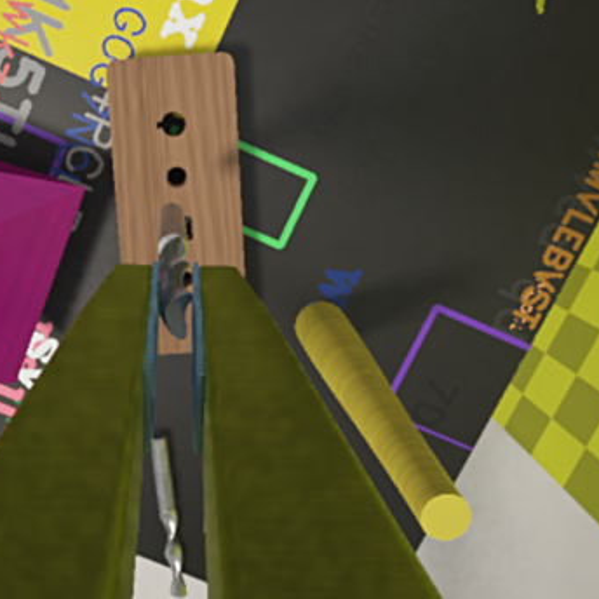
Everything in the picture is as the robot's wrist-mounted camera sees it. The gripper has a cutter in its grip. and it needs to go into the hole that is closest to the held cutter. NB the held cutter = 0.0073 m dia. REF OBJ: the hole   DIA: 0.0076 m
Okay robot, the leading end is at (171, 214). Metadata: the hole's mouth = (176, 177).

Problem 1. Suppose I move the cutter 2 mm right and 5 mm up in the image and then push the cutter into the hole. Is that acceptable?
Not yet. Tilt the cutter's back end 3 degrees up in the image, pivoting on its leading end. Then make that move, and push it straight in.
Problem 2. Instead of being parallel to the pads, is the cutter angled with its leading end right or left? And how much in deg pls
left, 1 degree
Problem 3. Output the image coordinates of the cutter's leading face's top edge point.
(171, 204)
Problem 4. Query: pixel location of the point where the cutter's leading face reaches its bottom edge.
(171, 224)
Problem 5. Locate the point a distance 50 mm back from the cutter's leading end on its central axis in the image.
(174, 273)
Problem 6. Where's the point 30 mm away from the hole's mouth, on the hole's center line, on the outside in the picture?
(178, 189)
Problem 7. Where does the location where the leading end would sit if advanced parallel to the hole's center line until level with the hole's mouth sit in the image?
(171, 190)
